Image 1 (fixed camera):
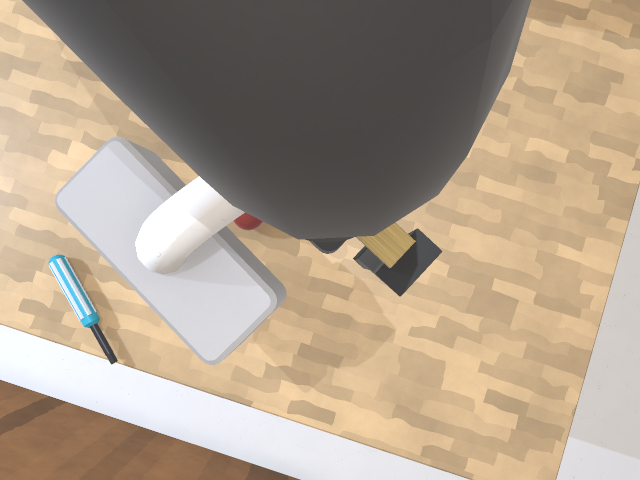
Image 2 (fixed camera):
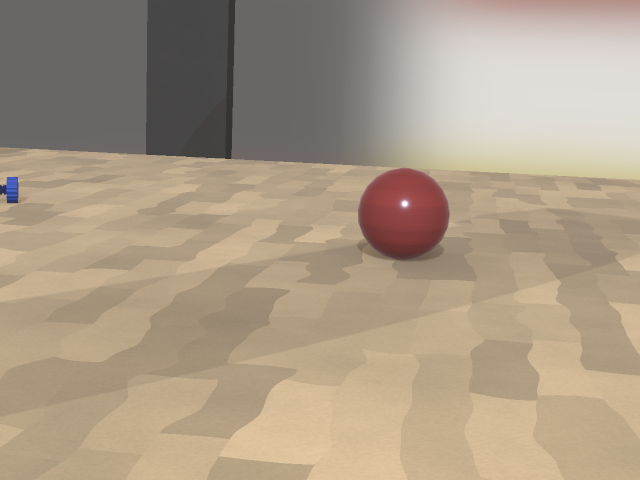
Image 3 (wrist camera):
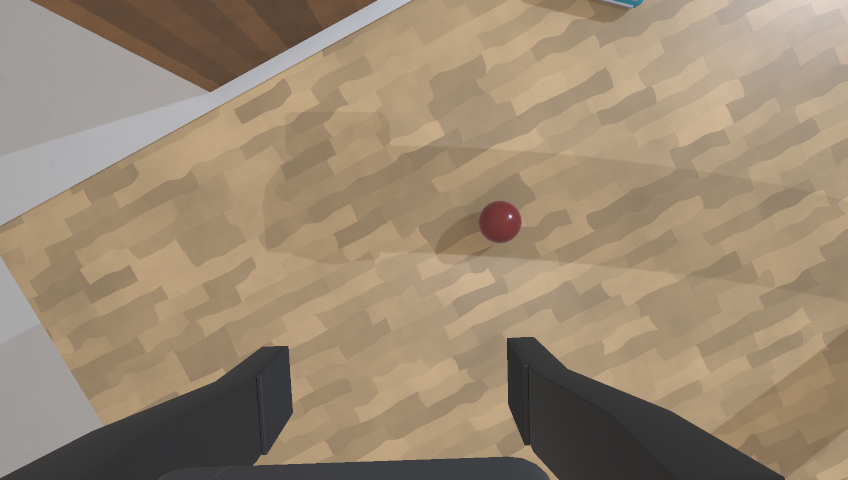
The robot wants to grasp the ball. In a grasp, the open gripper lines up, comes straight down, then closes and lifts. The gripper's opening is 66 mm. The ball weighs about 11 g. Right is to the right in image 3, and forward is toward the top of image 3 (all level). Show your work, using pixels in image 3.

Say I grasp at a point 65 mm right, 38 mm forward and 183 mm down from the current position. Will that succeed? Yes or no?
Open fingertips: (459, 224) and (551, 220)
Their height above the table: 35 mm
Way in: clear.
Between the pads: nothing. They close 3 mm short of it.
Answer: No
